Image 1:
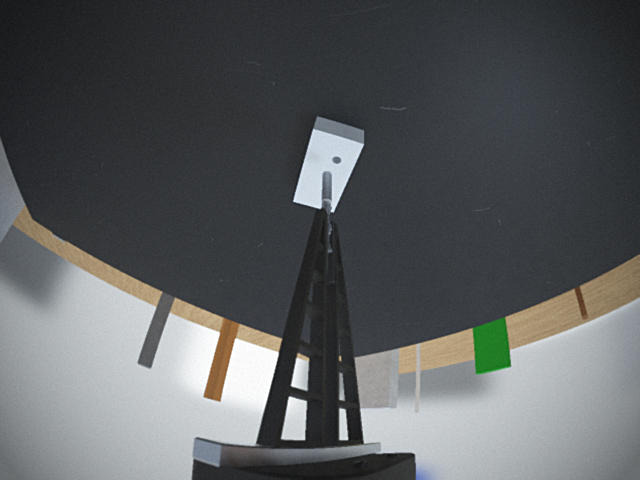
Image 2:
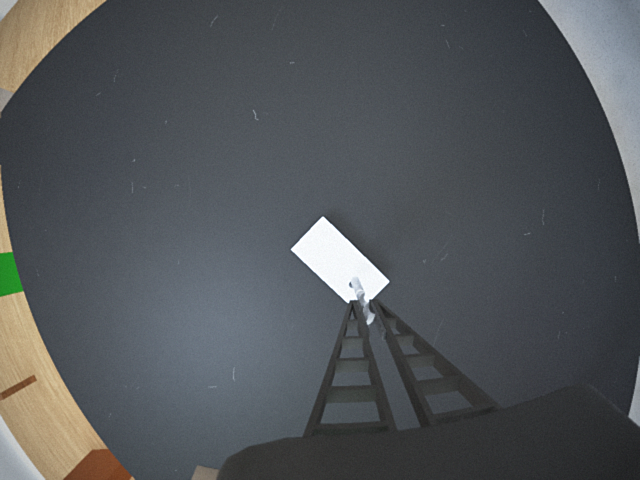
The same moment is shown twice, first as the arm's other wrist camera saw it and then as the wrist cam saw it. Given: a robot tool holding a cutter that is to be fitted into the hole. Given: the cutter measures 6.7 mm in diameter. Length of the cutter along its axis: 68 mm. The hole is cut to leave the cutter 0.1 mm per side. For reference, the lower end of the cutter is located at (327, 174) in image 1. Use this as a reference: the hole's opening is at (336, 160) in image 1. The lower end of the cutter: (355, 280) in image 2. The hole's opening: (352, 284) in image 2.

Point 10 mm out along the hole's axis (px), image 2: (354, 287)
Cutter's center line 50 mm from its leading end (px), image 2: (365, 306)
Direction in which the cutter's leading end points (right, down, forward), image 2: [0.00, -0.17, 0.99]
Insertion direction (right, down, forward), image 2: [0.00, -0.05, 1.00]
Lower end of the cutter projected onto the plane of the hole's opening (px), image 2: (353, 277)
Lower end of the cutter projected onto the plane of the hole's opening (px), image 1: (329, 162)
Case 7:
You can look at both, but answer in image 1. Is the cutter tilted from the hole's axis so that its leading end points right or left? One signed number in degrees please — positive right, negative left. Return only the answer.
-6
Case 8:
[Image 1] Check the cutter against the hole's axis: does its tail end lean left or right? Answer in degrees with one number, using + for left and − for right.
-6
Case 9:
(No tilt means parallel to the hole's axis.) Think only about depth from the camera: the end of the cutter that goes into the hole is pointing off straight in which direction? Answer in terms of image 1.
Away from the camera
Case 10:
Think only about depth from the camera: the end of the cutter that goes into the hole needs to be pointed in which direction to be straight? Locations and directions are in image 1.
Toward the camera
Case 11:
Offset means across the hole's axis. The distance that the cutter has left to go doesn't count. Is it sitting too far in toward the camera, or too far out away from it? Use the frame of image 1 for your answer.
Too far out away from it
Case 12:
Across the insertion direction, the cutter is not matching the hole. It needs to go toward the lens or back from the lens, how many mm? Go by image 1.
Toward the lens, 3.4 mm.
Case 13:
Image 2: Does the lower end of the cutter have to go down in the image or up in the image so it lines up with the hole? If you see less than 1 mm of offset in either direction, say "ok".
Down
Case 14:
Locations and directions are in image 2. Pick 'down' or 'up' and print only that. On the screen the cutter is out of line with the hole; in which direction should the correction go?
down
